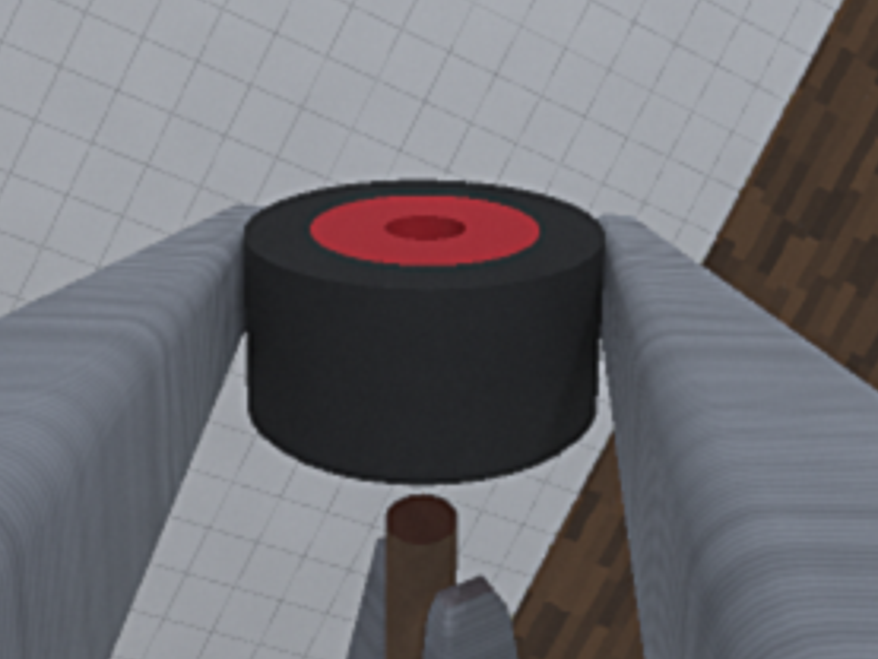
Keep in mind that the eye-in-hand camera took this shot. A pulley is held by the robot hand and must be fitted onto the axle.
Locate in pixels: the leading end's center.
(423, 407)
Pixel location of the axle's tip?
(421, 518)
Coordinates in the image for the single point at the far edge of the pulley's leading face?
(424, 341)
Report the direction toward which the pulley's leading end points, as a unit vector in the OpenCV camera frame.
[-0.02, 0.97, 0.24]
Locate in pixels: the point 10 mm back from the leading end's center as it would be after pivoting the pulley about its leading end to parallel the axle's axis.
(424, 308)
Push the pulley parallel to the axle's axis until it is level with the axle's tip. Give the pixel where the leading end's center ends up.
(421, 510)
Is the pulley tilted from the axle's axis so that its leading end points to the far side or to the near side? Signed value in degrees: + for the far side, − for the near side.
-13.1
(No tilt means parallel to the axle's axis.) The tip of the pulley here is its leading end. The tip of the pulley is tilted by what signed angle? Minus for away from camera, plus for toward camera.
+13.1°
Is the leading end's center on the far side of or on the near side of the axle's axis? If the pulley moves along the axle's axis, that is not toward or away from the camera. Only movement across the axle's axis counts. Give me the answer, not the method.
Far side
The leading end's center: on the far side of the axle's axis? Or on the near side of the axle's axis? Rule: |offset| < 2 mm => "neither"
neither
